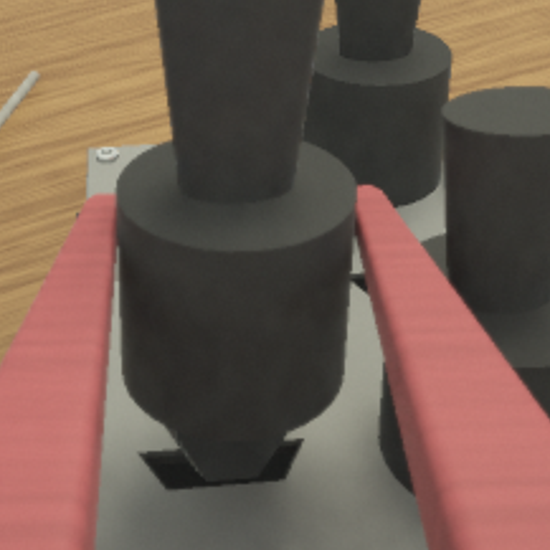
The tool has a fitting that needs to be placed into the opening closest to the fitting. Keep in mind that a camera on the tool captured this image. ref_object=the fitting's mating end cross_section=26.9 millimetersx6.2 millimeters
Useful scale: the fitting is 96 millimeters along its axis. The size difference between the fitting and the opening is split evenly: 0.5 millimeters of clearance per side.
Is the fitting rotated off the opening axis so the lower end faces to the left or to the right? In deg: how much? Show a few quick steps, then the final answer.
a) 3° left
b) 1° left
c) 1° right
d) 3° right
Lower end at (230, 473)
50 mm back along its center line: (235, 240)
If it were straight, that would be at (227, 249)
The difference has a component of 8.2 px to the right
At about 6.27 px/mm, that's 8.2 / 6.27 = 1.3 mm
Its tail end leans asin(1.3 / 50) = 1° that way, so its lower end points to the left
Final answer: b
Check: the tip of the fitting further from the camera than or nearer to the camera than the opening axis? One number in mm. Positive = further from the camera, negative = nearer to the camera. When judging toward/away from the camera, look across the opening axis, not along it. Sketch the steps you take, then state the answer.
Lower end at (230, 473), opening at (223, 465)
Gap along the axis ≈ 0.4 mm
Pushed straight in, it lands at (230, 474)
Its miss has a component of 9.9 px nearer to the camera
Scale that way ≈ 4.69 px/mm
Offset = 9.9 / 4.69 = 2.1 mm
Final answer: -2.1
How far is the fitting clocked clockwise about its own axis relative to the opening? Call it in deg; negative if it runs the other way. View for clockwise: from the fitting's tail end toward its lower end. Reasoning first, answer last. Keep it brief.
Across its lower end, its midline runs from (197, 476) to (264, 470)
Matched to the opening, that would run from (196, 475) to (264, 471)
So it's rolled about 1° anticlockwise
Final answer: -1
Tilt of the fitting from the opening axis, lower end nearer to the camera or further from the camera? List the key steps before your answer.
If it were straight, the fitting would be seen about 40° from end-on
It's seen about 42° from end-on
Its tail end leans 42 - 40 = 2° further from the camera, so its lower end points nearer to the camera
Final answer: nearer
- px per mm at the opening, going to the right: 5.5
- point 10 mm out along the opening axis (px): (222, 424)
